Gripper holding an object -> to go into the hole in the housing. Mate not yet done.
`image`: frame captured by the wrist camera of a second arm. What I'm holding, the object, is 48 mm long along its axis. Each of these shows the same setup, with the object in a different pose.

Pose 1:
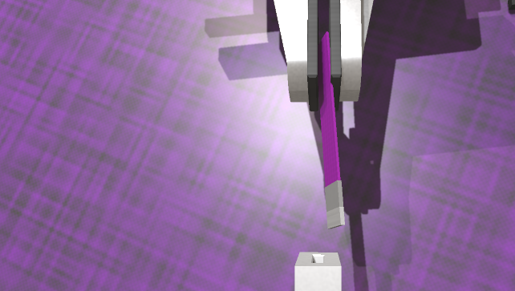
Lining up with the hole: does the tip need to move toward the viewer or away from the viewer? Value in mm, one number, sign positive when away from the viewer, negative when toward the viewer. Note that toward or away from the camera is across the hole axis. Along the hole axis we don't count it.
-4.6
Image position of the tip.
[335, 226]
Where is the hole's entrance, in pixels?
[318, 258]
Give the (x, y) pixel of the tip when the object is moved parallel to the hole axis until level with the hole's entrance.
[336, 254]

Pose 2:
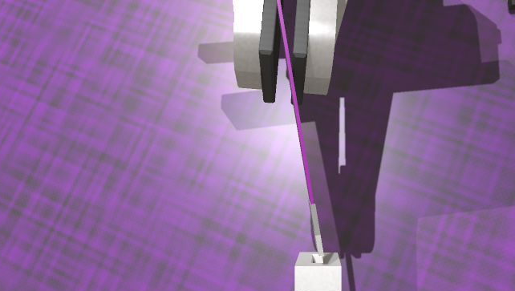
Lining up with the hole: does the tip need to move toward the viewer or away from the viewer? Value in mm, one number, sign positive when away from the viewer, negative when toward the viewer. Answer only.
+5.1
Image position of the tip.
[319, 250]
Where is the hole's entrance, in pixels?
[318, 258]
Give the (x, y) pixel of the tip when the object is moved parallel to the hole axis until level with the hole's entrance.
[319, 263]

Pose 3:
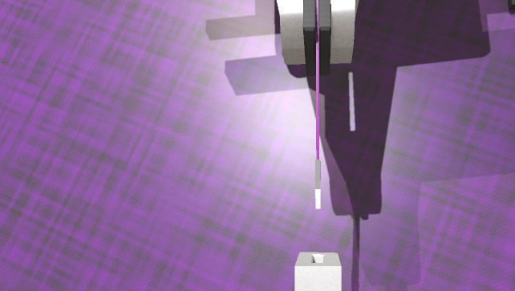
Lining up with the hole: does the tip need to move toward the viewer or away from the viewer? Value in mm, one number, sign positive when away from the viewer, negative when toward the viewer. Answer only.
0.0
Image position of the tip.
[318, 207]
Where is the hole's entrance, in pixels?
[318, 258]
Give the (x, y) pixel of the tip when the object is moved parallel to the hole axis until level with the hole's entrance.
[318, 258]

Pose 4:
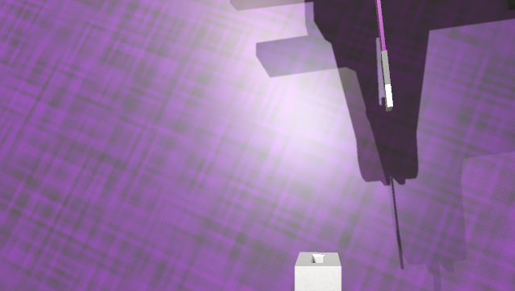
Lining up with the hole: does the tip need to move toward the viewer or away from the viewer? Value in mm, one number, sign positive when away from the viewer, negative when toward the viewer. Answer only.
+5.2
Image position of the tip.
[389, 109]
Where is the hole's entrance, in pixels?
[318, 258]
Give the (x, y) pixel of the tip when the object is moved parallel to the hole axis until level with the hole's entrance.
[389, 265]

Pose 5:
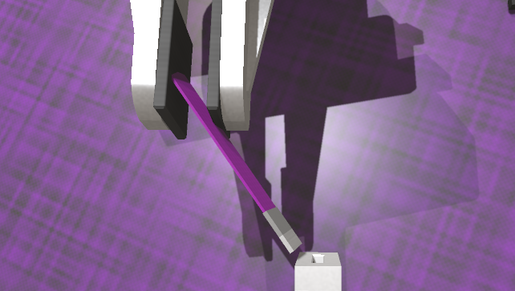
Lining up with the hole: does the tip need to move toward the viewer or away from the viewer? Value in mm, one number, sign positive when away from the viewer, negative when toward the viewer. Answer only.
-0.1
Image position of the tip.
[296, 248]
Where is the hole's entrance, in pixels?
[318, 258]
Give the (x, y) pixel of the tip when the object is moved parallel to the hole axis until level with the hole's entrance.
[296, 258]

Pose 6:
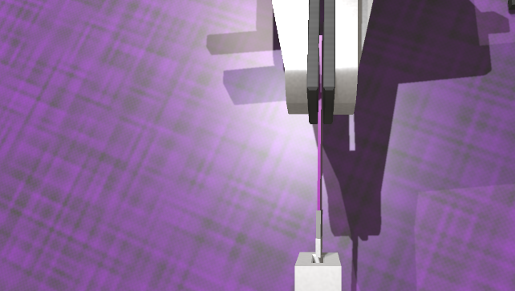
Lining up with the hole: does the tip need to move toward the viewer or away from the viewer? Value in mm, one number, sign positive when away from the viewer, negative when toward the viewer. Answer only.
-3.1
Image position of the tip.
[319, 254]
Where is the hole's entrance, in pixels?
[318, 258]
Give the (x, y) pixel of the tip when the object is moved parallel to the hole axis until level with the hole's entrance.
[319, 255]

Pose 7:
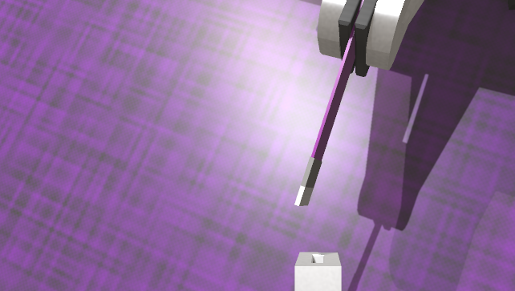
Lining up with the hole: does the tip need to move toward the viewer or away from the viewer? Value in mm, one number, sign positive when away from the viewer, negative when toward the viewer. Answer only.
+1.7
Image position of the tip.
[301, 205]
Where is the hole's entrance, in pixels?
[318, 258]
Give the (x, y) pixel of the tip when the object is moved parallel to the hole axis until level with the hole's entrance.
[301, 260]
